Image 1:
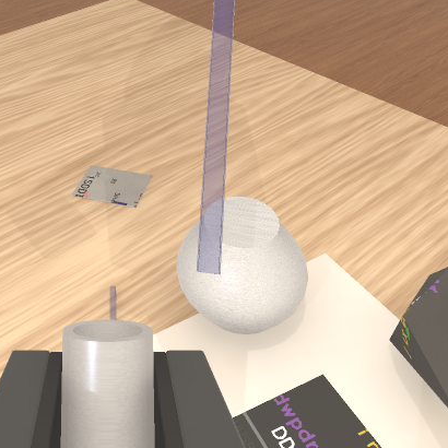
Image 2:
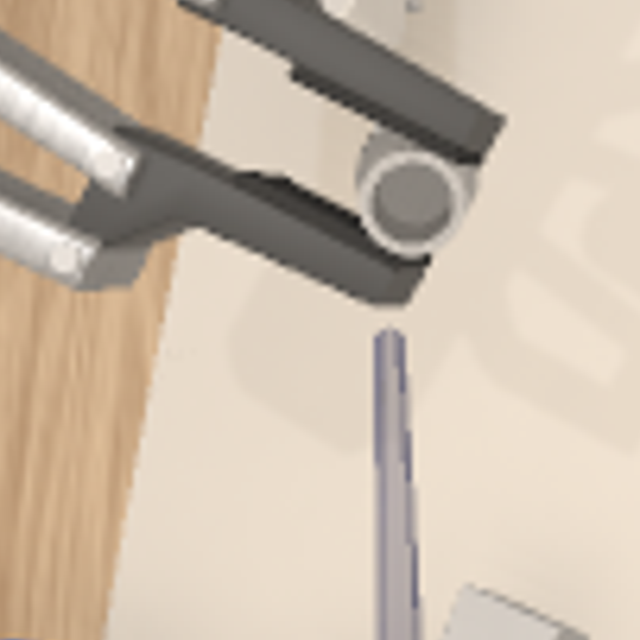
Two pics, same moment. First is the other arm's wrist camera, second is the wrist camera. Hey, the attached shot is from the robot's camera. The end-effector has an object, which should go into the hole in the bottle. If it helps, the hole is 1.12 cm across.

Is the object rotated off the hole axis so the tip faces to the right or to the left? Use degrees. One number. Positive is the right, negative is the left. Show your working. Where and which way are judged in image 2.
Tip at (389, 342)
50 mm back along its center line: (394, 474)
If it were straight, that would be at (378, 409)
The difference has a component of 15.7 px to the right
At about 9.1 px/mm, that's 15.7 / 9.1 = 1.7 mm
Its back end leans asin(1.7 / 50) = 2° that way, so its tip points to the left
So: -2
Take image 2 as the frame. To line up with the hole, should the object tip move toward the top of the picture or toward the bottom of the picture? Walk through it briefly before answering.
Tip at (389, 342), hole at (412, 203)
Gap along the axis ≈ 7.8 mm
Pushed straight in, it lands at (391, 334)
Its miss has a component of 130.9 px toward the bottom of the picture
Scale that way ≈ 7.25 px/mm
Offset = 130.9 / 7.25 = 18.1 mm
So: Up
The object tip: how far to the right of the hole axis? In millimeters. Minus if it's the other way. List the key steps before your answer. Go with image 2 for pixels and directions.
Tip at (389, 342), hole at (412, 203)
Gap along the axis ≈ 7.8 mm
Pushed straight in, it lands at (391, 334)
Its miss has a component of 21.3 px to the left
Scale that way ≈ 7.4 px/mm
Offset = 21.3 / 7.4 = 2.9 mm
So: -2.9
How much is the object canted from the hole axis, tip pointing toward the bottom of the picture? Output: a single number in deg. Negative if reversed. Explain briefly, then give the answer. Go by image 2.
Tip at (389, 342)
50 mm back along its center line: (394, 474)
If it were straight, that would be at (378, 409)
The difference has a component of 66.4 px toward the bottom of the picture
At about 8.86 px/mm, that's 66.4 / 8.86 = 7.5 mm
Its back end leans asin(7.5 / 50) = 9° that way, so its tip points toward the top of the picture
So: -9
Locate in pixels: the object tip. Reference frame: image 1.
(208, 272)
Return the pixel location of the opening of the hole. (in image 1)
(107, 329)
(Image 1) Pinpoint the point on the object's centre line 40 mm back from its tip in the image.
(221, 55)
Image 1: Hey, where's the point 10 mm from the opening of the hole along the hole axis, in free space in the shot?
(107, 264)
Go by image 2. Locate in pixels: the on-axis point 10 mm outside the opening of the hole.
(411, 209)
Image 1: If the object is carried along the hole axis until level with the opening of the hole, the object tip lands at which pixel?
(210, 321)
